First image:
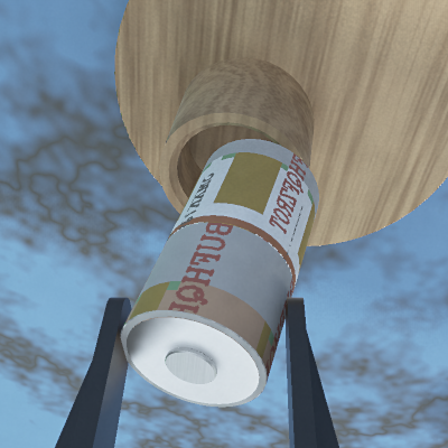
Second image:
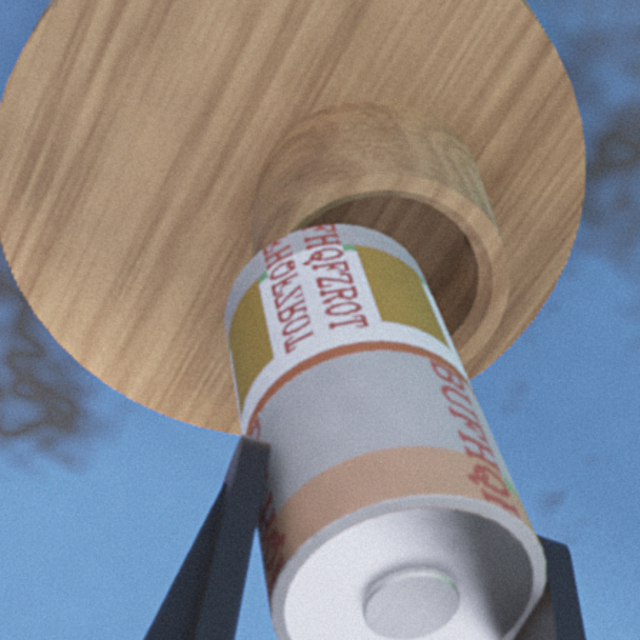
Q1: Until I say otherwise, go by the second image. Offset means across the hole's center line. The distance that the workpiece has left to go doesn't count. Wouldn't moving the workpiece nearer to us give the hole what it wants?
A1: No
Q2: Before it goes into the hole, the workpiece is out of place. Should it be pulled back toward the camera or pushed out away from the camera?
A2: Pushed out
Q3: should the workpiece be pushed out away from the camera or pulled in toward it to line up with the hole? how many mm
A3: pushed out away from the camera, 1.5 mm
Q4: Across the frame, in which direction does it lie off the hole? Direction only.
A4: left
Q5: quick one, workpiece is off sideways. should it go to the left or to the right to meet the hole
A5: to the right
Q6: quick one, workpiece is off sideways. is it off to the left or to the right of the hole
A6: to the left
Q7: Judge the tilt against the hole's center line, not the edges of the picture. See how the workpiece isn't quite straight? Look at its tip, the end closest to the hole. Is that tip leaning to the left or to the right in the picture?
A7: Left
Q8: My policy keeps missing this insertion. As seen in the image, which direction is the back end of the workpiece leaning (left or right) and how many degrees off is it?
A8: Right, 7 degrees
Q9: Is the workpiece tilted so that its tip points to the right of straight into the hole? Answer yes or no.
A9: no
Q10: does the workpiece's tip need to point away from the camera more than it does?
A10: yes
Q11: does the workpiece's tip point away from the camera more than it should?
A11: no
